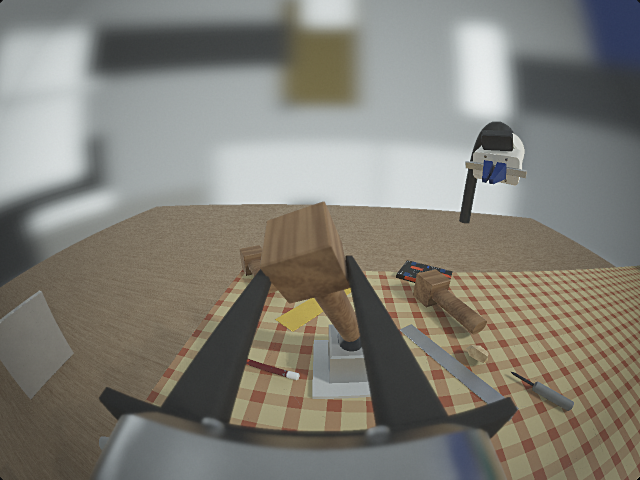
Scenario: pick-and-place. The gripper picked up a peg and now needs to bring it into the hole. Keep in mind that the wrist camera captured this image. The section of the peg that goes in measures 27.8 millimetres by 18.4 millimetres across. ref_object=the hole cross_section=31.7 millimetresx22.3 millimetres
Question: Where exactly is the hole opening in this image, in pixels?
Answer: (350, 339)
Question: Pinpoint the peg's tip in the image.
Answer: (350, 328)
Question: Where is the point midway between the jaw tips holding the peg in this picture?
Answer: (311, 259)
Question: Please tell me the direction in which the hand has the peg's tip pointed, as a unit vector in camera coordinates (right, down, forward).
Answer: [0.34, 0.68, 0.65]
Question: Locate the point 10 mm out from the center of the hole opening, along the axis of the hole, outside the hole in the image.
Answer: (351, 331)
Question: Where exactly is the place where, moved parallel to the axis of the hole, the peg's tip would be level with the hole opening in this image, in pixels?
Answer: (349, 338)
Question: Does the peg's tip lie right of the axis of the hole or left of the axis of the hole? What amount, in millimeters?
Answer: 1.1 mm left
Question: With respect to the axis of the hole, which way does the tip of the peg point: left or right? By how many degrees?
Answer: 16° right
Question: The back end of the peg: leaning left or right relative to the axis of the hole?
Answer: Left
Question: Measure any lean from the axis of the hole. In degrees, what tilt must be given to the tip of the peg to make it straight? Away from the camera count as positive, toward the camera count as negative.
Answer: -26°
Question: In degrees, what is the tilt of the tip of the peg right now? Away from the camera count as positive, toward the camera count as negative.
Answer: +26°
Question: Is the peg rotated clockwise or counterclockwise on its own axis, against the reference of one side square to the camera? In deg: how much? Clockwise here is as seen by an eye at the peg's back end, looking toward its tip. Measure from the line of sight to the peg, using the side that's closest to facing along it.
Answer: 19° clockwise
